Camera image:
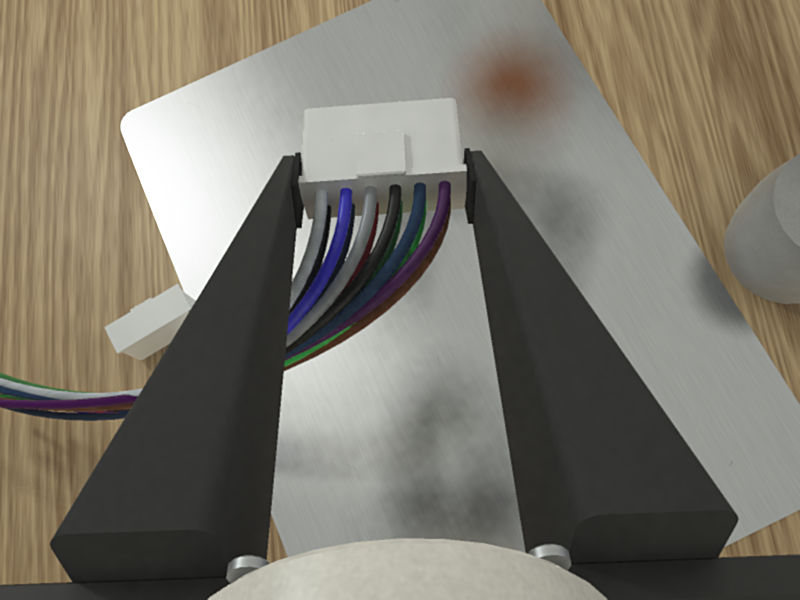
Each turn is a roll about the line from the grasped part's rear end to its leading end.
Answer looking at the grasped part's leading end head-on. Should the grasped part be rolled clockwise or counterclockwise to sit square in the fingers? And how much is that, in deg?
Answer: counterclockwise, 4°
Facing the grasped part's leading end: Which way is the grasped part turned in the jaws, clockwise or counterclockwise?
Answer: clockwise
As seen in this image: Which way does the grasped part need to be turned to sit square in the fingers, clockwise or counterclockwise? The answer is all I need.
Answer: clockwise
